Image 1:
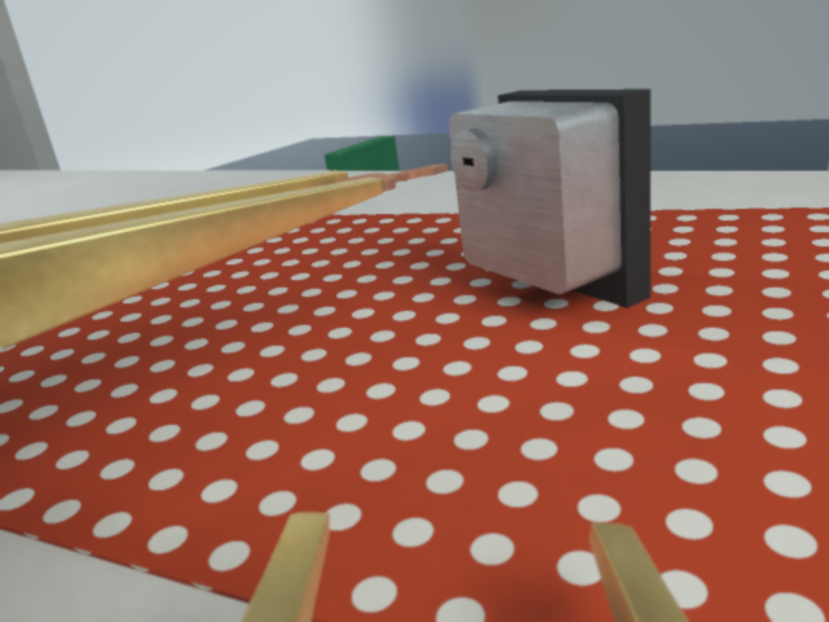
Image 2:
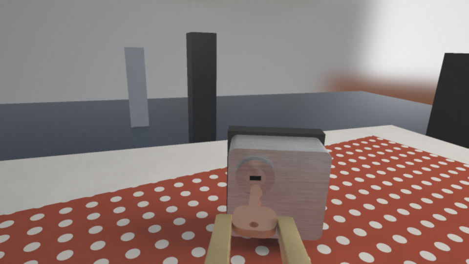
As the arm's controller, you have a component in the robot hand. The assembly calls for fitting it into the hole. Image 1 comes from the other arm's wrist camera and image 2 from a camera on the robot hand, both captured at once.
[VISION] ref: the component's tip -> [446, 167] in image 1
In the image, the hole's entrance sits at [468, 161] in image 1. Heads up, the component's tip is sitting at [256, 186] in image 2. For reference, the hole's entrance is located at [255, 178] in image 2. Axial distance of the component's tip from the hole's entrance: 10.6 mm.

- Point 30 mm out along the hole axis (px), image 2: [256, 205]
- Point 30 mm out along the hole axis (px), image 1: [401, 179]
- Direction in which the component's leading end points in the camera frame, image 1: [0.87, -0.27, 0.41]
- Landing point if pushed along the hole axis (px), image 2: [256, 178]
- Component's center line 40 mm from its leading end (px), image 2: [253, 229]
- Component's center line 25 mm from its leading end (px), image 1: [387, 179]
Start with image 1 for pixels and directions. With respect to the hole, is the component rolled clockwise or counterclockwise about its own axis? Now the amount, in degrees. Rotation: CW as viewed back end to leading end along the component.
0.0 deg
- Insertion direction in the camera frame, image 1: [0.84, -0.31, 0.45]
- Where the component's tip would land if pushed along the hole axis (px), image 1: [469, 161]
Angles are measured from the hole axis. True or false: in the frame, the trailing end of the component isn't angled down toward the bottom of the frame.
True
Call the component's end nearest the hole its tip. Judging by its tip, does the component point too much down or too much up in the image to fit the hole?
down
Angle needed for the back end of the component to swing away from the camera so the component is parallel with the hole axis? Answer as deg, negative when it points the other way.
-3.1
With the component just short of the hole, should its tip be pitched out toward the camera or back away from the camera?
Back away from the camera
